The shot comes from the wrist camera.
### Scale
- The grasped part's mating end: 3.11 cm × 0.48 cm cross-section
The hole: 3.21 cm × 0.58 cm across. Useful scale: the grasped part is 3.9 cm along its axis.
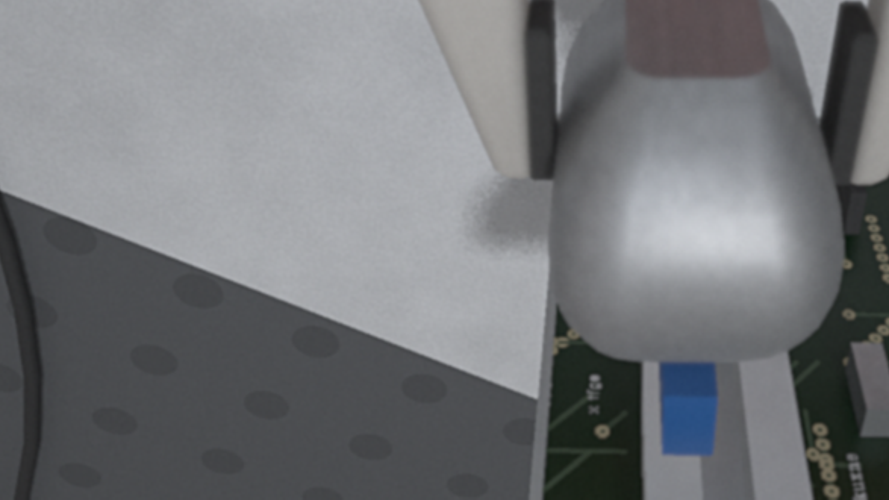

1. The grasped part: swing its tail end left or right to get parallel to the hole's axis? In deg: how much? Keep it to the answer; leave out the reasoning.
1° right

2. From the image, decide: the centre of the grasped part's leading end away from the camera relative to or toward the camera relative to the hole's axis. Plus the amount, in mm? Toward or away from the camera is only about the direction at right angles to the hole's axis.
0 mm

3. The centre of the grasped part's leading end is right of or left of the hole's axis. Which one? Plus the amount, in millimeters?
6 mm left

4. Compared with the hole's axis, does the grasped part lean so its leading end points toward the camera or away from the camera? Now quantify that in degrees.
1° away
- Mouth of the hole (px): (723, 442)
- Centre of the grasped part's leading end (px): (679, 334)
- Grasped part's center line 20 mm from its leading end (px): (686, 192)
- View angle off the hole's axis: 36°
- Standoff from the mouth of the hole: 17 mm
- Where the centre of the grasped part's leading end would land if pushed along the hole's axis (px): (672, 434)
